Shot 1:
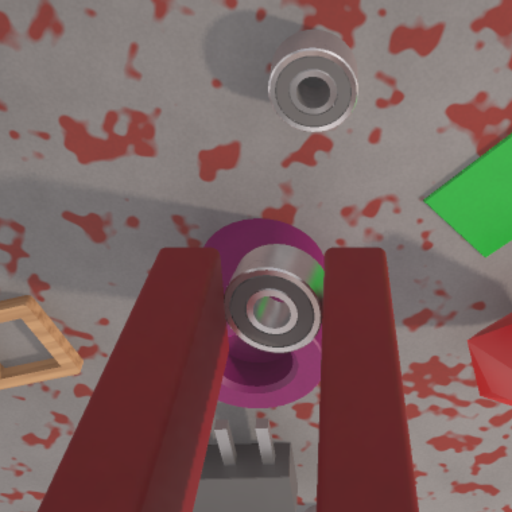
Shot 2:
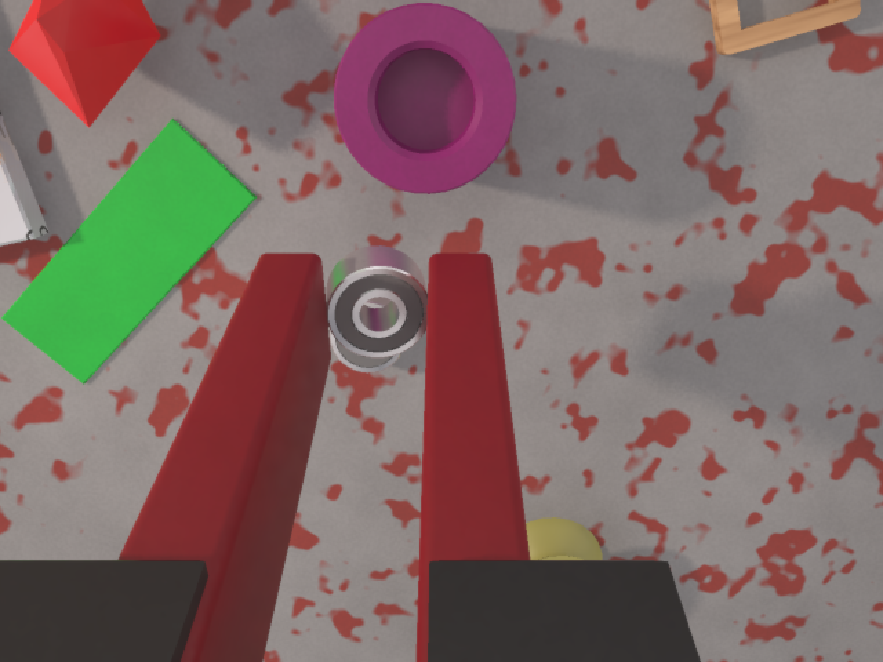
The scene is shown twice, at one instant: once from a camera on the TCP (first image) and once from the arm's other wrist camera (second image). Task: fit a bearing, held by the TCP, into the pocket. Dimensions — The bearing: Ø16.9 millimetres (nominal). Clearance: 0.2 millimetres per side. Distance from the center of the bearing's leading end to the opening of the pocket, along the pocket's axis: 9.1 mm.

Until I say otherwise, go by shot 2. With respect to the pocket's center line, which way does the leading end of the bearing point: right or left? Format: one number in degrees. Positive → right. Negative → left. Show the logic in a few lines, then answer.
Leading end at (376, 291)
10 mm back along its center line: (380, 319)
If it were straight, that would be at (371, 309)
The difference has a component of 8.6 px right
At about 6.29 px/mm, that's 8.6 / 6.29 = 1.4 mm
Its tail end leans asin(1.4 / 10) = 8° that way, so its leading end points left
Final answer: -8
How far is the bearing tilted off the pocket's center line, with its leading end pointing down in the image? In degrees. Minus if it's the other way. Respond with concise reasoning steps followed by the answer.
Leading end at (376, 291)
10 mm back along its center line: (380, 319)
If it were straight, that would be at (371, 309)
The difference has a component of 11.2 px down in the image
At about 5.99 px/mm, that's 11.2 / 5.99 = 1.9 mm
Its tail end leans asin(1.9 / 10) = 11° that way, so its leading end points up in the image
Final answer: -11
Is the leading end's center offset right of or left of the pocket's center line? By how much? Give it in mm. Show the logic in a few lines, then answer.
Leading end at (376, 291), pocket at (425, 102)
Gap along the axis ≈ 9.1 mm
Pushed straight in, it lands at (380, 277)
Its miss has a component of 47.6 px left
Scale that way ≈ 5.69 px/mm
Offset = 47.6 / 5.69 = 8.4 mm
Final answer: Left, 8.4 mm
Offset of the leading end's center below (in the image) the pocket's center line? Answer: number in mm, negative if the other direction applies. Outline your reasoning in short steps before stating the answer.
Leading end at (376, 291), pocket at (425, 102)
Gap along the axis ≈ 9.1 mm
Pushed straight in, it lands at (380, 277)
Its miss has a component of 174.8 px down in the image
Scale that way ≈ 5.72 px/mm
Offset = 174.8 / 5.72 = 30.6 mm
Final answer: 30.6
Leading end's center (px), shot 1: (281, 286)
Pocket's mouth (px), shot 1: (252, 364)
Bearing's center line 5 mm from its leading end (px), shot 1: (275, 302)
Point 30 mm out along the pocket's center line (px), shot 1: (239, 485)
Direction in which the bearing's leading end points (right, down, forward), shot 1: [0.14, -0.56, 0.82]
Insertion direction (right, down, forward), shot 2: [0.00, -0.33, 0.94]
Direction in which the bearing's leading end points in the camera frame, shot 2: [-0.14, -0.50, 0.86]
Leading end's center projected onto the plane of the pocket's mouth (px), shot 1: (284, 254)
